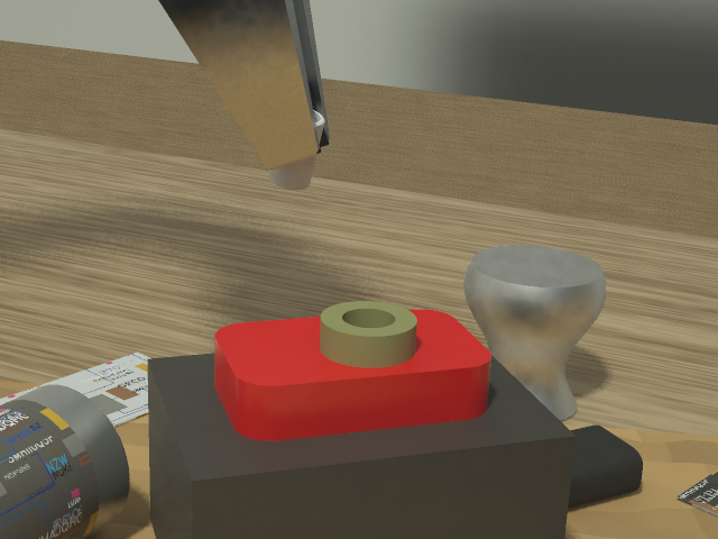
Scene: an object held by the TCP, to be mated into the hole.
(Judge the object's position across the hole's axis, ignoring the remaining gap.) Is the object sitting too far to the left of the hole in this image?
Yes
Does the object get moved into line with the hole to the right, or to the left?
right
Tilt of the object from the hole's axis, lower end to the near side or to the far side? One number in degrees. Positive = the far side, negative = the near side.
12
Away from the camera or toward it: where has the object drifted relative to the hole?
Away from it
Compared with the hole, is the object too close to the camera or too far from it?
Too far
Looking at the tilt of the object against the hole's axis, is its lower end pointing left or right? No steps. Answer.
left
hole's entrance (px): (368, 318)
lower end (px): (289, 179)
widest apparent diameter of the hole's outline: 53 px
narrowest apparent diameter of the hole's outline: 19 px
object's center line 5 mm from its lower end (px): (292, 165)
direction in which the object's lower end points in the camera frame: [-0.23, 0.84, 0.49]
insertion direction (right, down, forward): [-0.04, 0.95, 0.32]
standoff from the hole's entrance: 42.8 mm
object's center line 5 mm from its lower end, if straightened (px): (289, 164)
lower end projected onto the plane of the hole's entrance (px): (286, 308)
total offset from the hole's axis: 27.1 mm
